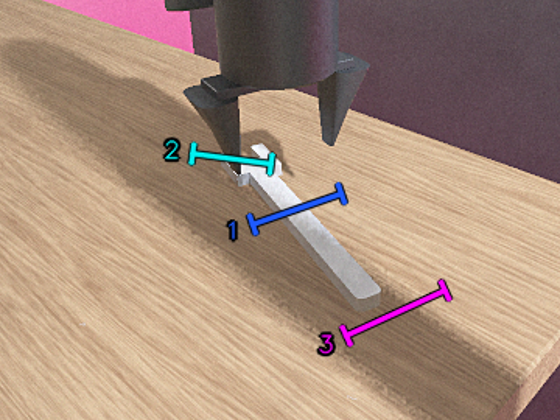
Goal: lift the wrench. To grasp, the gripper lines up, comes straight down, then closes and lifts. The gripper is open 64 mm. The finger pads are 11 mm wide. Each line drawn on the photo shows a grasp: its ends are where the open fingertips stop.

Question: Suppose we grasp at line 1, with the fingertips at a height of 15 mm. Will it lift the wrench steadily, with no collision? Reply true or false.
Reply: false
